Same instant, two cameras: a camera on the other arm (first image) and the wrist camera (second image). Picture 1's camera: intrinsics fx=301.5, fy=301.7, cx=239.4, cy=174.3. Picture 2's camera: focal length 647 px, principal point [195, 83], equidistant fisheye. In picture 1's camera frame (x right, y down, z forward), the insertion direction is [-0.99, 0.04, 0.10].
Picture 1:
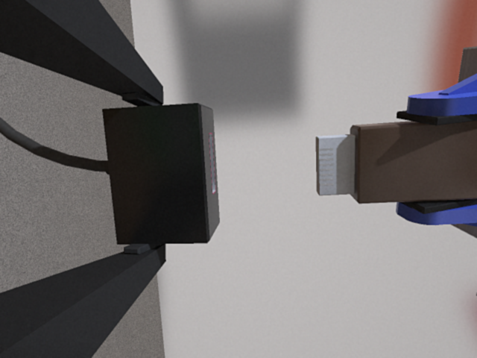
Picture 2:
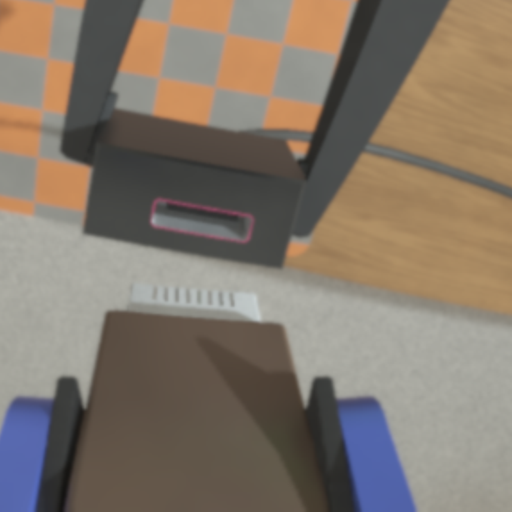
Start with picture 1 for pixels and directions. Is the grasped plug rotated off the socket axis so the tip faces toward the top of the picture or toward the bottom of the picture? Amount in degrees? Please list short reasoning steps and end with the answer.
Tip at [317, 166]
30 mm back along its center line: [429, 159]
If it were straight, that would be at [430, 161]
The difference has a component of 2.0 px toward the top of the picture
At about 3.71 px/mm, that's 2.0 / 3.71 = 0.5 mm
Its tail end leans asin(0.5 / 30) = 1° that way, so its tip points toward the bottom of the picture
Answer: Down, 1°
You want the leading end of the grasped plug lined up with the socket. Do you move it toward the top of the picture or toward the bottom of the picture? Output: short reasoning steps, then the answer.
Tip at [317, 166], socket at [212, 163]
Gap along the axis ≈ 29.9 mm
Pushed straight in, it lands at [212, 170]
Its miss has a component of 6.7 px toward the bottom of the picture
Scale that way ≈ 3.44 px/mm
Offset = 6.7 / 3.44 = 1.9 mm
Answer: Up
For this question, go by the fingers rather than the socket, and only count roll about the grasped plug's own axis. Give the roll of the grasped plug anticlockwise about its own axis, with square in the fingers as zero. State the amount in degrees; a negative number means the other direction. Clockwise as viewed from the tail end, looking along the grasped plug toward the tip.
-6
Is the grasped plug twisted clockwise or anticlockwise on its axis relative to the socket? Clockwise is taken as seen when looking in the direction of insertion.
Anticlockwise
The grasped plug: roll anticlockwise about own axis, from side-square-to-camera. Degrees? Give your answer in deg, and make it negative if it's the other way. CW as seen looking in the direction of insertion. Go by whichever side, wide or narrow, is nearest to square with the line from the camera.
12
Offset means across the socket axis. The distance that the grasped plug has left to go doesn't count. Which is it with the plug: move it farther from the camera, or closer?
Move it farther from the camera, 0.7 mm.
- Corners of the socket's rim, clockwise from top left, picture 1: [208, 133], [212, 133], [215, 190], [212, 193]
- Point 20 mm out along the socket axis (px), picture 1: [281, 160]
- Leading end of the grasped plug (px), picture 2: [191, 301]
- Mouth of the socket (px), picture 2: [202, 221]
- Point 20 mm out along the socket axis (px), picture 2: [203, 274]
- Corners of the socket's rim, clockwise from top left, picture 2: [156, 199], [252, 216], [246, 241], [151, 224]
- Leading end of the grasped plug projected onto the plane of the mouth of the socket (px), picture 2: [192, 214]
